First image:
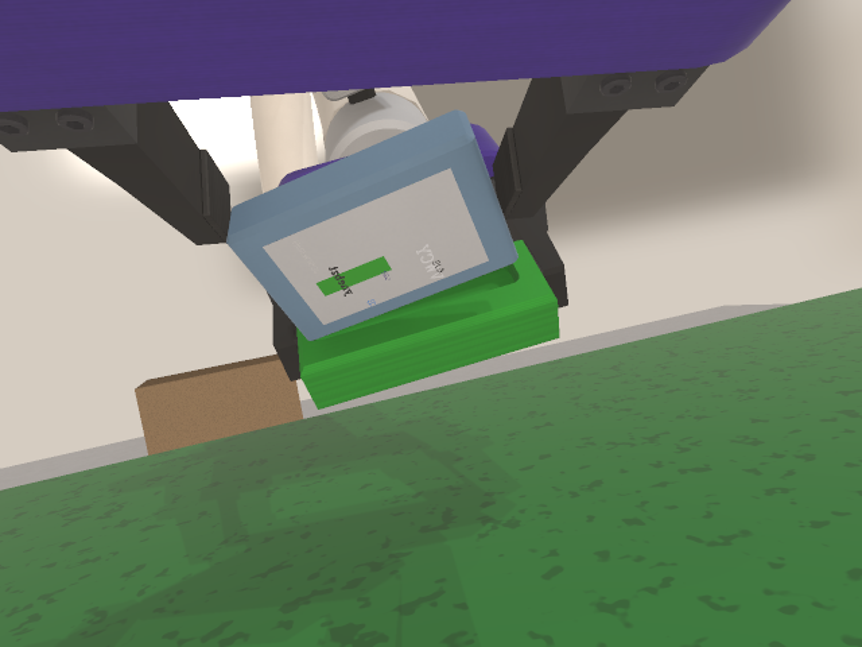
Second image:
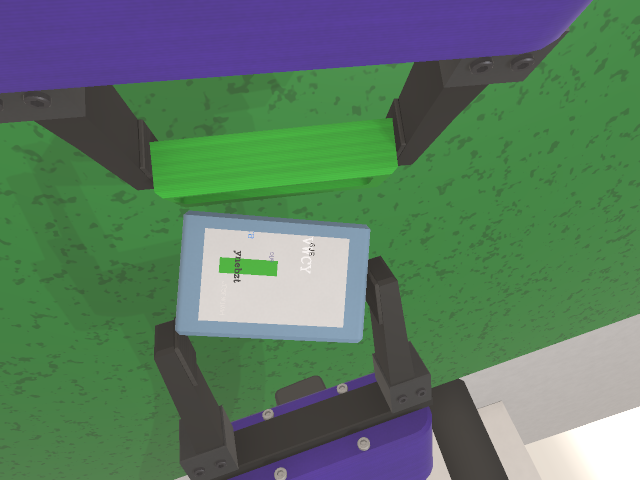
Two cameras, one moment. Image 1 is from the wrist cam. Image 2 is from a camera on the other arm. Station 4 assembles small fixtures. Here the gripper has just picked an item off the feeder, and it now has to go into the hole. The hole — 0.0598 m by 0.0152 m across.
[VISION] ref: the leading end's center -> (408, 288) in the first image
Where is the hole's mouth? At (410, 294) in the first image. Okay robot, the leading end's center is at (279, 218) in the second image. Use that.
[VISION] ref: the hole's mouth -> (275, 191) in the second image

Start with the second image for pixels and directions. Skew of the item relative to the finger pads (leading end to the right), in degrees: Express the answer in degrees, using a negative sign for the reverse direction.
21
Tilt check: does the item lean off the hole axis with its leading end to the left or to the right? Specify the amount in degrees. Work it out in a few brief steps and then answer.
Leading end at (279, 218)
30 mm back along its center line: (272, 310)
If it were straight, that would be at (289, 310)
The difference has a component of 17.1 px to the left
At about 3.11 px/mm, that's 17.1 / 3.11 = 5.5 mm
Its back end leans asin(5.5 / 30) = 11° that way, so its leading end points to the right
Final answer: right, 11°
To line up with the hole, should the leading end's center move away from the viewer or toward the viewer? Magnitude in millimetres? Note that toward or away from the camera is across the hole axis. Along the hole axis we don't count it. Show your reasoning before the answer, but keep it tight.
The second image: leading end at (279, 218), hole at (275, 191)
The first image: leading end at (408, 288), hole at (410, 294)
Let g be the gap along the axis, d the offset away from the second image's camera, and s the offset to the right in the second image
s ≈ 0.2 mm
In the second image it looks 8.9 mm out along the axis: 0.99 g + 0.15 d = 8.9
In the first image it looks 1.6 mm out along the axis: 0.76 g - 0.65 d - 0.02 s = 1.6
Solving: g = 8.0 mm, d = 6.8 mm
Final answer: toward, 6.8 mm
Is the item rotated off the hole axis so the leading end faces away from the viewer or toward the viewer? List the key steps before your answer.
If it were straight, the item would be seen about 85° from end-on
It's seen about 87° from end-on
Its back end leans 87 - 85 = 2° away from the viewer, so its leading end points toward the viewer
Final answer: toward
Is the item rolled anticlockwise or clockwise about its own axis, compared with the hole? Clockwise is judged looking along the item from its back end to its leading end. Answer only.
clockwise
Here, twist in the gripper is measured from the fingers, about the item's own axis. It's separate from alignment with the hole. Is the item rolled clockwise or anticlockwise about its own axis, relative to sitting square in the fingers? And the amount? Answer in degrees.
anticlockwise, 1°
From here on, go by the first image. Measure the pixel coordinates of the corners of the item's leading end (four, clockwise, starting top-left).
(313, 311), (504, 235), (514, 262), (313, 340)
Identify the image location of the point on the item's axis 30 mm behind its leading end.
(357, 200)
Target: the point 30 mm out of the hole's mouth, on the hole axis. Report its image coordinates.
(384, 204)
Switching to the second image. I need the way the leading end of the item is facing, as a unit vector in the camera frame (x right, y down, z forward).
[0.07, -1.00, 0.01]
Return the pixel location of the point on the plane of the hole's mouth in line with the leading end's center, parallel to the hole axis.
(276, 194)
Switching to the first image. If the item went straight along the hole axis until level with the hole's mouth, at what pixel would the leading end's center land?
(415, 310)
